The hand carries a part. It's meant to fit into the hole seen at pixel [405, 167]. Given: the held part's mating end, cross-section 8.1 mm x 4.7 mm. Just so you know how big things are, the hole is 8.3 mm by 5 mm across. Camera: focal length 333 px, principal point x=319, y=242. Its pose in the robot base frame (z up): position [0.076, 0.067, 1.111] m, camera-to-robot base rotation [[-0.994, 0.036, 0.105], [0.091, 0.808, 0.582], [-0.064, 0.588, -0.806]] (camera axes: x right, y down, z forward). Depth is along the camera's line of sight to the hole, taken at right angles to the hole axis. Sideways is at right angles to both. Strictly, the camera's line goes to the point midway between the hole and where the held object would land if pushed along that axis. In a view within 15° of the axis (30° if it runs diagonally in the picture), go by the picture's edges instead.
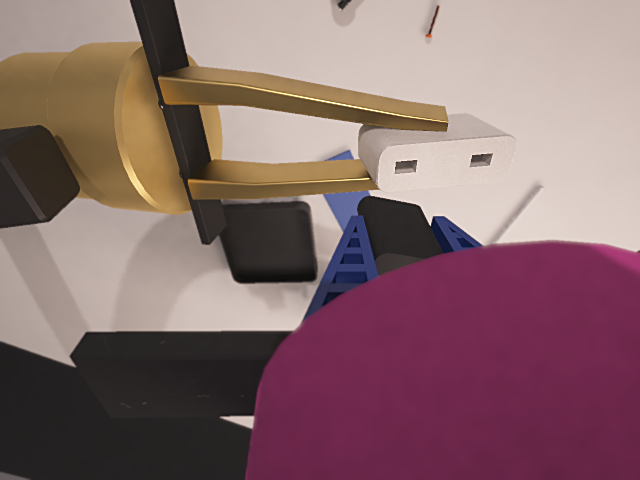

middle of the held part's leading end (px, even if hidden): x=386, y=203
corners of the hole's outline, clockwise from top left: x=395, y=161, x=417, y=159, x=415, y=172, x=394, y=174
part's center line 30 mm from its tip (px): x=405, y=254
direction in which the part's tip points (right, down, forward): [-0.02, -0.58, 0.81]
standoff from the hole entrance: 11.1 mm
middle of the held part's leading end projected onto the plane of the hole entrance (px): x=378, y=189
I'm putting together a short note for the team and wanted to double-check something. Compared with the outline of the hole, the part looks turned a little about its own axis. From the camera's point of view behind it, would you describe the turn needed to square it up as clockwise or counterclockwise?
Counterclockwise
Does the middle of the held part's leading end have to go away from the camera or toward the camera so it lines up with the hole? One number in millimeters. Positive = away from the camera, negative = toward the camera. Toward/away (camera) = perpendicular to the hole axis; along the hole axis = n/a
-0.5
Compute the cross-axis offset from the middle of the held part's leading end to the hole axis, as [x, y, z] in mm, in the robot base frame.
[-10.3, -7.7, -2.1]
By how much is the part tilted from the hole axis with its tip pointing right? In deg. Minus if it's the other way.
5.4
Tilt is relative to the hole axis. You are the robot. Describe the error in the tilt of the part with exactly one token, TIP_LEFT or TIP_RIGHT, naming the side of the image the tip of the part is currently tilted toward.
TIP_RIGHT
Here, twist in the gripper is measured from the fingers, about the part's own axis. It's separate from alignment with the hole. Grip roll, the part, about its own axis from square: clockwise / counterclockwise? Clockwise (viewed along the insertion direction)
clockwise
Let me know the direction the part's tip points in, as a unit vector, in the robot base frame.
[0.08, 0.00, -1.00]
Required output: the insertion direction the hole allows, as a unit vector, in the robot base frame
[0.20, 0.00, -0.98]
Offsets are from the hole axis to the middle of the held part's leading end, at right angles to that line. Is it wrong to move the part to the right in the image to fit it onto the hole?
No
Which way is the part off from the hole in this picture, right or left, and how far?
Left, 13.0 mm
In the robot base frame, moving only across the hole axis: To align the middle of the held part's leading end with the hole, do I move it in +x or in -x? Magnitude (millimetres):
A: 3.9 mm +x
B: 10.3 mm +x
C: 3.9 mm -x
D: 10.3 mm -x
D
